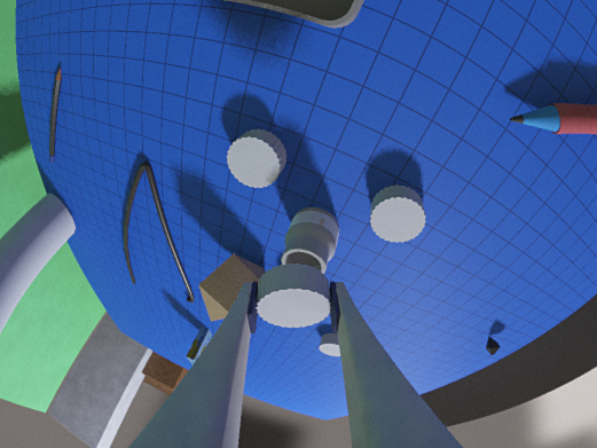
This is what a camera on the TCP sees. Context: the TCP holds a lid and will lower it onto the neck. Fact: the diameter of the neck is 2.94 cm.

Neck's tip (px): (303, 265)
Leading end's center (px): (293, 286)
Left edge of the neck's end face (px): (282, 258)
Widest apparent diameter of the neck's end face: 44 px
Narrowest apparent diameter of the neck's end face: 28 px
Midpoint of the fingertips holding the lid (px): (293, 291)
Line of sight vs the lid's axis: 53°
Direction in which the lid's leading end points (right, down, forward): [-0.02, -0.68, 0.74]
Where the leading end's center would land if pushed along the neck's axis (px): (307, 244)

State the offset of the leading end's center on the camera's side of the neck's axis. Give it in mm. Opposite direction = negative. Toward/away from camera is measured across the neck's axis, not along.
19

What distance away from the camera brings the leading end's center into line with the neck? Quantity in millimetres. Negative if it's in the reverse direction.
19

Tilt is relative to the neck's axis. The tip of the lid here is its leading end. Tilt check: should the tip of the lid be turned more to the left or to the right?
right

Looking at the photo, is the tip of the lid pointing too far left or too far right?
It's pointing too far left.

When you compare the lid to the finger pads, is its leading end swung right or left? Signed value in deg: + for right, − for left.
0
